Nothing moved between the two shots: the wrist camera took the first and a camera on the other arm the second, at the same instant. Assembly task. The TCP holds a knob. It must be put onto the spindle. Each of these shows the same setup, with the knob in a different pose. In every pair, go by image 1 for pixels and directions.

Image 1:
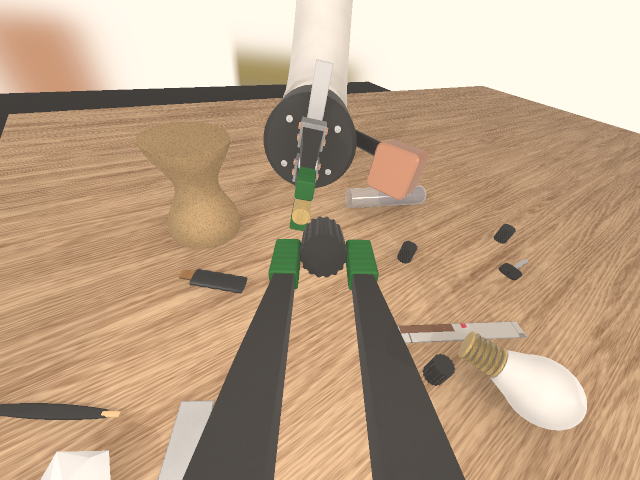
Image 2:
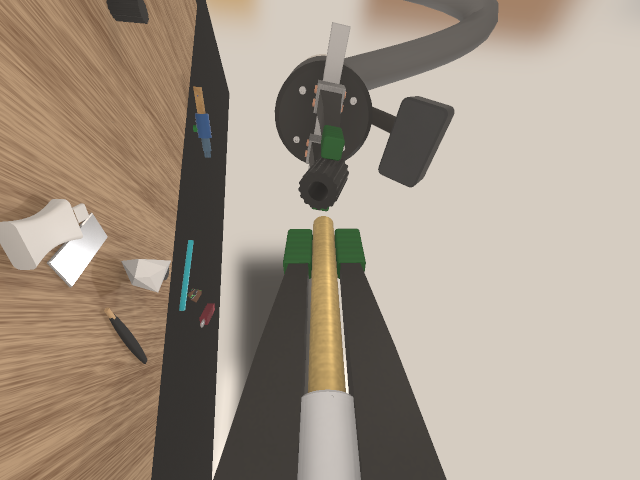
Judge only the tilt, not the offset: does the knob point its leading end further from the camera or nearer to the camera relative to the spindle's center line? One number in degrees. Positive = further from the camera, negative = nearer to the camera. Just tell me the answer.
16
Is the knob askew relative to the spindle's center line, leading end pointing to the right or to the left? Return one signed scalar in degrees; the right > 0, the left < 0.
1
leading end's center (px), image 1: [322, 235]

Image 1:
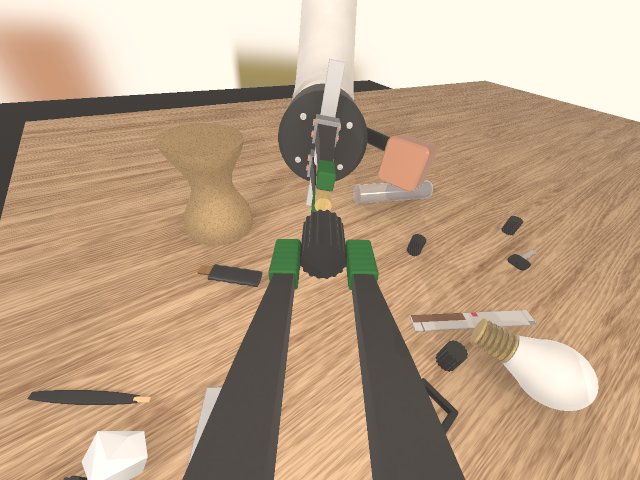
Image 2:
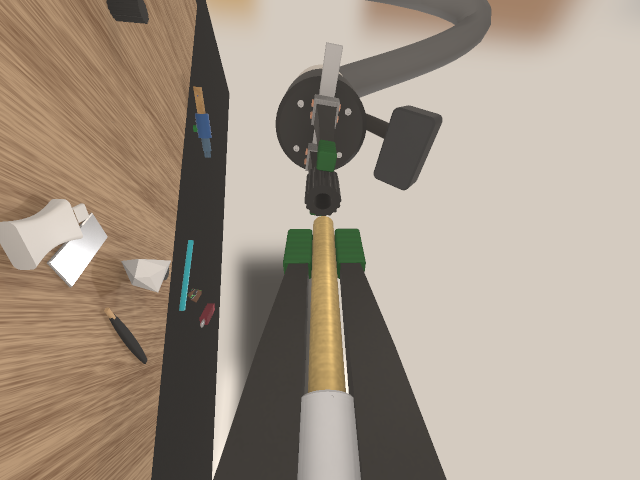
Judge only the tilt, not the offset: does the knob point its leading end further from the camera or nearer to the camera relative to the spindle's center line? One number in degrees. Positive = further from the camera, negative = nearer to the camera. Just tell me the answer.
0
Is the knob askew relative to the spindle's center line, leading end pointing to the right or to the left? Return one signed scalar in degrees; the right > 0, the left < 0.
0
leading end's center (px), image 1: [323, 226]

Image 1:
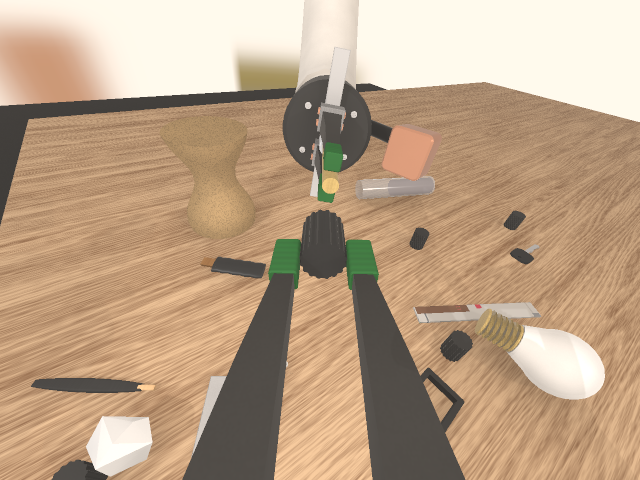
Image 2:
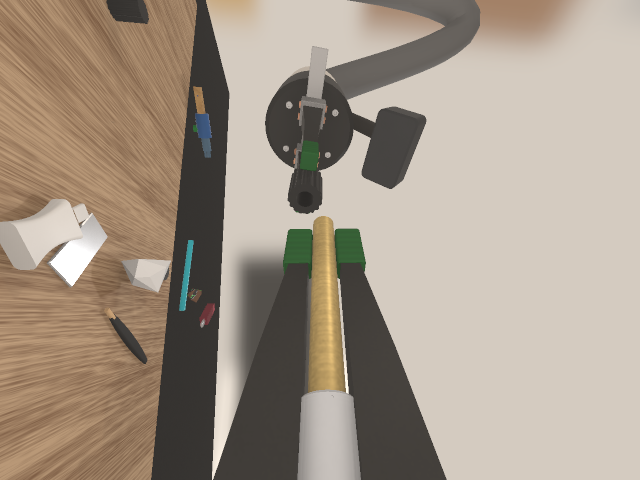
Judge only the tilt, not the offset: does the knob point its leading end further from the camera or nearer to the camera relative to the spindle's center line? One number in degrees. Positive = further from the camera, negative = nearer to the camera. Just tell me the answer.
0
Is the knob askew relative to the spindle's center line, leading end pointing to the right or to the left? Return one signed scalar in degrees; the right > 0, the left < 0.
0
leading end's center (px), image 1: [323, 227]

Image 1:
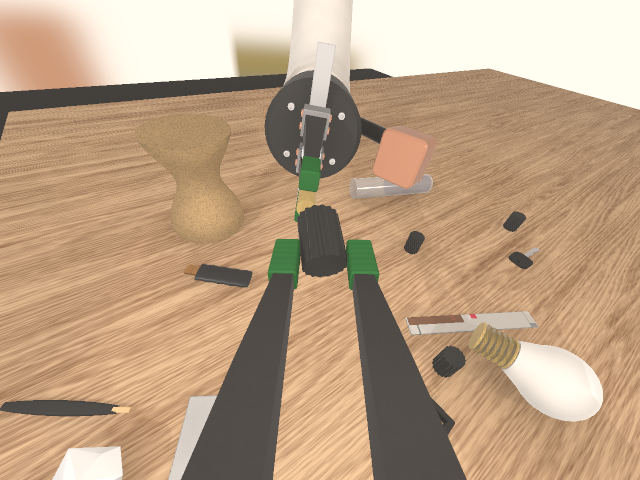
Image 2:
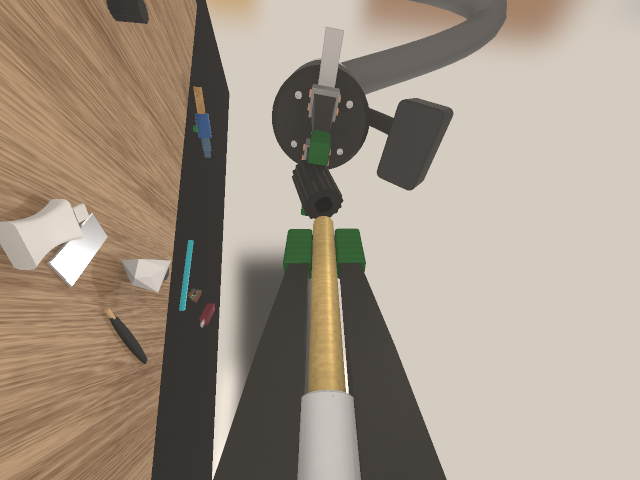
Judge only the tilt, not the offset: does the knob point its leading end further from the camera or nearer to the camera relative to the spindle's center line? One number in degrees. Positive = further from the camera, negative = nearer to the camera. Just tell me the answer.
-17
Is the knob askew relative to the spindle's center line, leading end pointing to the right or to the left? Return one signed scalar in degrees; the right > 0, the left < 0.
-9
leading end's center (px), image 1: [317, 218]

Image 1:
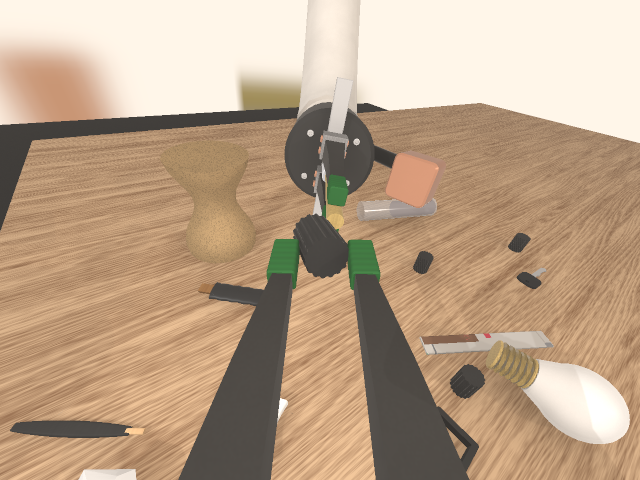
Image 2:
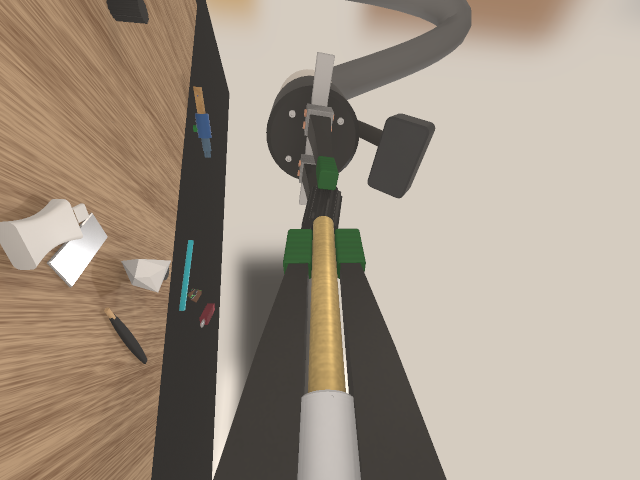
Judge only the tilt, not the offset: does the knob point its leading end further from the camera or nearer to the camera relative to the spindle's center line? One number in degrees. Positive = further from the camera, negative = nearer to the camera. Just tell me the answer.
6
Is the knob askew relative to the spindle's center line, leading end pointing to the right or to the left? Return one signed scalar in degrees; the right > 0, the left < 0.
-16
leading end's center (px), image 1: [312, 232]
